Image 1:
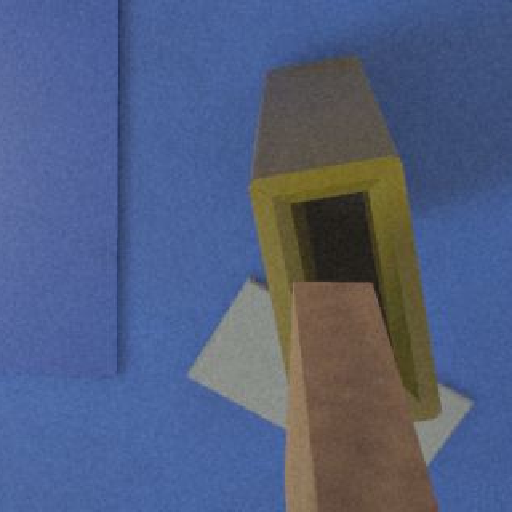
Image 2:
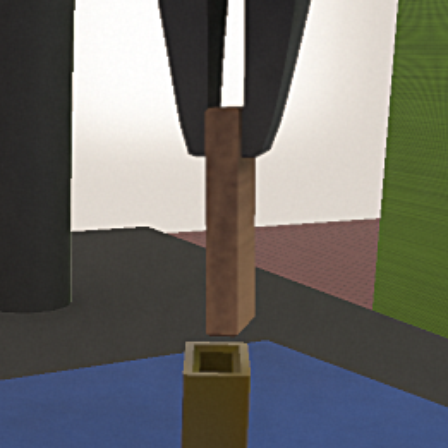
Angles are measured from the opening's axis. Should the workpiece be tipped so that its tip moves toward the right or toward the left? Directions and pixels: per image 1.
Its tip should move toward the right.

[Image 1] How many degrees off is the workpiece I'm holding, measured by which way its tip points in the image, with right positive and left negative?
-2°

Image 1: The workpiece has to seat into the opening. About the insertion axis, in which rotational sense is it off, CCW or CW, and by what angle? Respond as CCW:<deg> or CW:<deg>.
CW:12

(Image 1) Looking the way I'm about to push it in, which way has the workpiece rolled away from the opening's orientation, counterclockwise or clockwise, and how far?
Clockwise, 12°.

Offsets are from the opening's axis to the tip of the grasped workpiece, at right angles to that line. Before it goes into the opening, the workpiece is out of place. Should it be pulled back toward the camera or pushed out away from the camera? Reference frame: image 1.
Pulled back

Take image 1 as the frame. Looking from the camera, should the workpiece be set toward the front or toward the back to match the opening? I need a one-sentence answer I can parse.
It should be set toward the front.

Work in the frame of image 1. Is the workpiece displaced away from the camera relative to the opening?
Yes

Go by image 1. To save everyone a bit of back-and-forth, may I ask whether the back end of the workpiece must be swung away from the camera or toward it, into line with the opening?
Toward

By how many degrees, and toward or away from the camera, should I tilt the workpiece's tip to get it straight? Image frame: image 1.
2 degrees, away from the camera.

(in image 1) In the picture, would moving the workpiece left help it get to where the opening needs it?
No

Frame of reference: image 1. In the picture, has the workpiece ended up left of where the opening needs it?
Yes

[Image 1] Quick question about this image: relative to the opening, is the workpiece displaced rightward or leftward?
It's displaced leftward.
